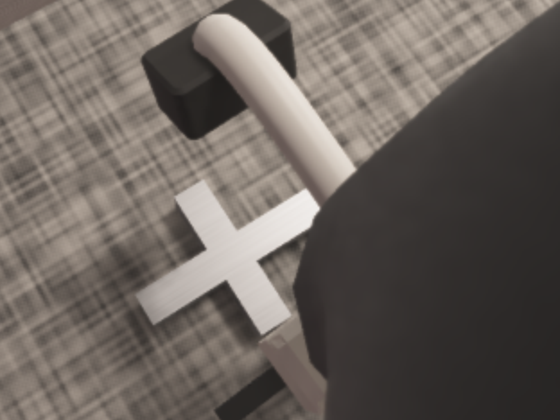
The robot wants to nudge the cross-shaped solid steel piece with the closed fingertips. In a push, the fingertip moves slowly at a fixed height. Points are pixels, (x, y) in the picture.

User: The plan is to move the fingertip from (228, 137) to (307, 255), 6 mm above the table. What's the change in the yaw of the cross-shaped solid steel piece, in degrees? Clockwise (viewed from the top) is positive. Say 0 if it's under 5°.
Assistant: 36
